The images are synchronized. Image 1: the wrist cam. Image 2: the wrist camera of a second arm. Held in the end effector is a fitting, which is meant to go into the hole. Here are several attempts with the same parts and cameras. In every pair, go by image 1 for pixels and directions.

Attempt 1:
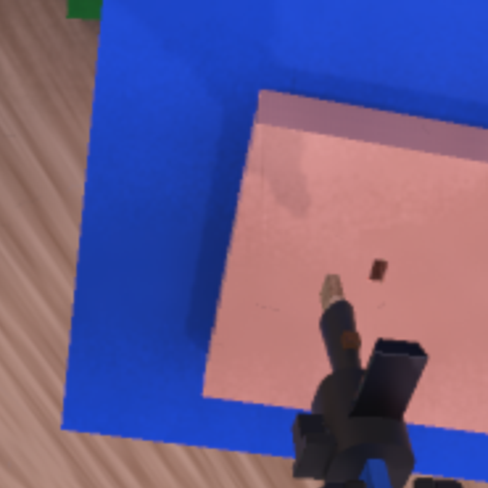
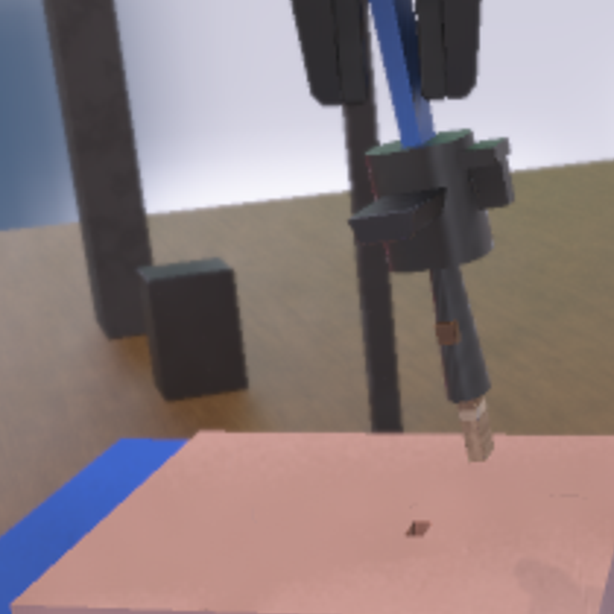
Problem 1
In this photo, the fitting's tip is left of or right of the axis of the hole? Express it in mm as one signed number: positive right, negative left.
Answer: -7.0

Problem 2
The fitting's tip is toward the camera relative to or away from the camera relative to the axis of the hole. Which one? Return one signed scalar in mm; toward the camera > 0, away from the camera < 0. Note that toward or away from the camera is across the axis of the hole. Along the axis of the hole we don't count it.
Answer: +6.6

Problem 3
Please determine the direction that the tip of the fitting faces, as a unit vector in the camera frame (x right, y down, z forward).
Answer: [-0.17, -0.55, 0.82]

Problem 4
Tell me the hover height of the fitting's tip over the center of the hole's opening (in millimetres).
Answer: 10.2 mm

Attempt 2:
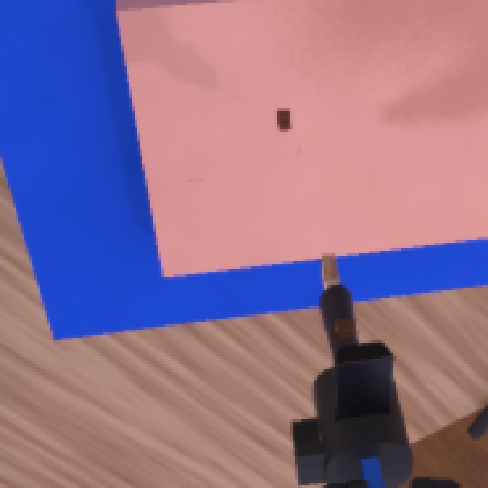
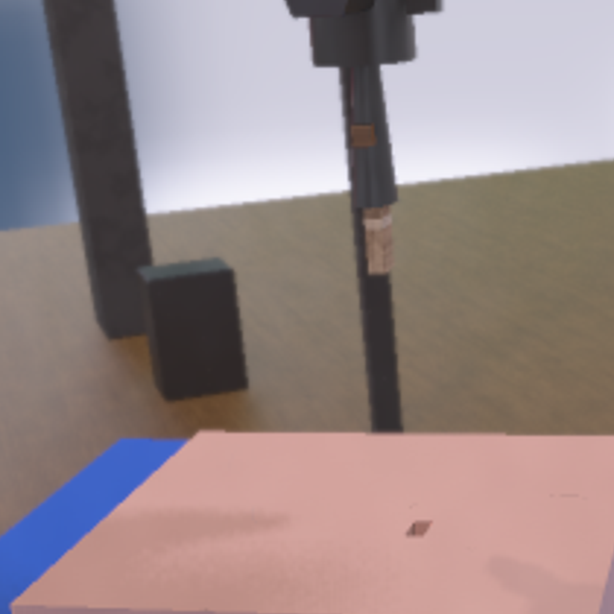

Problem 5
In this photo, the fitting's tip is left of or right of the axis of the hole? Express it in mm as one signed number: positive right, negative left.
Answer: +2.2

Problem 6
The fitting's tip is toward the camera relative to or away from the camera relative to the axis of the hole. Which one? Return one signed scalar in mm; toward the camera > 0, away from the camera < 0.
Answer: -3.7

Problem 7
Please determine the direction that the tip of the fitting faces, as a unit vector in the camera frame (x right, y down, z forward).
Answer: [-0.17, -0.64, 0.75]

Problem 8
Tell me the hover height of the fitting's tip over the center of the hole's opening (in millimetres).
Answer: 27.5 mm
